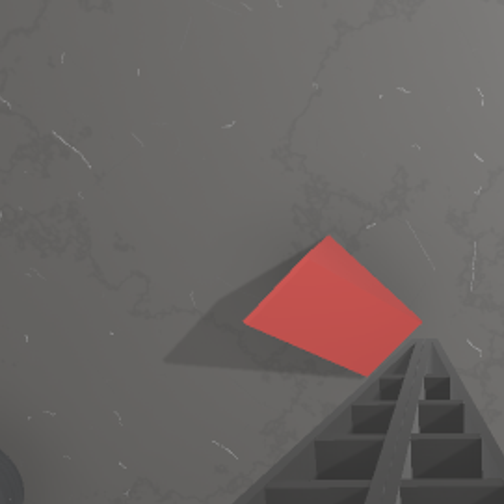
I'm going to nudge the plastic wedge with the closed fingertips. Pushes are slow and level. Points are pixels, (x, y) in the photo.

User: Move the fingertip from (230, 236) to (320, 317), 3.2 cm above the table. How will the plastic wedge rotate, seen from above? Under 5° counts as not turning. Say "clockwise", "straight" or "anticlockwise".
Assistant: straight
